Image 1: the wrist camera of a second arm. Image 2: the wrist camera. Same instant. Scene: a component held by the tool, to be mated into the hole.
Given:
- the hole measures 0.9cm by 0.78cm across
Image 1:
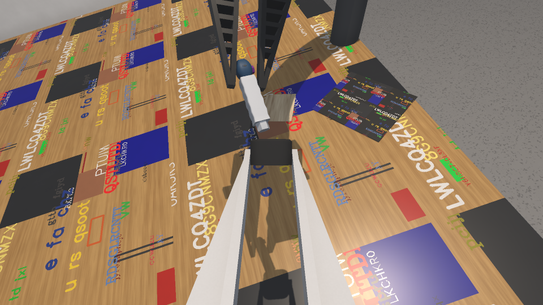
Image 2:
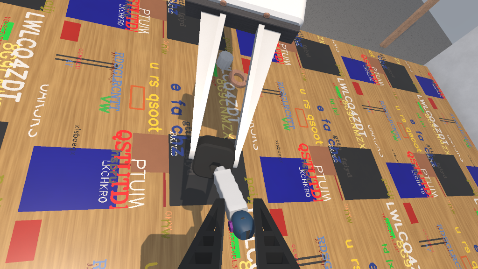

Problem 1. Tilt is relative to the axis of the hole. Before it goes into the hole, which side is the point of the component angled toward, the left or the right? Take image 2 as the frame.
It's angled toward the left.
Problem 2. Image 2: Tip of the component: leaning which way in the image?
Left
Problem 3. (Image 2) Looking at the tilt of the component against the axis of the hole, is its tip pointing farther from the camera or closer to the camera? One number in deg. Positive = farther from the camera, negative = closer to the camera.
-10
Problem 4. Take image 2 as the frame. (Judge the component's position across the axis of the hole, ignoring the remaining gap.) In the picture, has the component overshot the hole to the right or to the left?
It has overshot to the right.
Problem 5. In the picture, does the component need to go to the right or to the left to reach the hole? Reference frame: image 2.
It needs to go to the left.
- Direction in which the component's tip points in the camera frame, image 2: [-0.32, -0.51, 0.80]
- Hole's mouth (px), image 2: (215, 167)
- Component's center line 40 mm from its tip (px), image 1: (245, 74)
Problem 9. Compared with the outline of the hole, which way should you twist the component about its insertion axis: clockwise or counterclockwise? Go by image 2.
Twist it clockwise.
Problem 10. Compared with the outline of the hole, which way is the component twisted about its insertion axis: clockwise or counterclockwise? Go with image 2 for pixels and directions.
It's twisted counterclockwise.
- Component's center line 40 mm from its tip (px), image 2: (240, 219)
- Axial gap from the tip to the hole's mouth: 0.63 cm
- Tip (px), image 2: (219, 170)
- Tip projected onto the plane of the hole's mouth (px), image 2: (220, 166)
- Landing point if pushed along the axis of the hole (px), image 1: (264, 140)
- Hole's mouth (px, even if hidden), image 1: (268, 140)
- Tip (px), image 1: (264, 130)
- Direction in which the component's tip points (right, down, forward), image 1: [0.32, 0.94, -0.14]
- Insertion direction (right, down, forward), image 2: [-0.04, -0.35, 0.93]
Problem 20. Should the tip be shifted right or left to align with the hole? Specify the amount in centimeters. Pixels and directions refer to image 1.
Right, 0.29 cm
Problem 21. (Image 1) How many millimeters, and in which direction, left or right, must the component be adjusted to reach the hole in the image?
2.9 mm, right
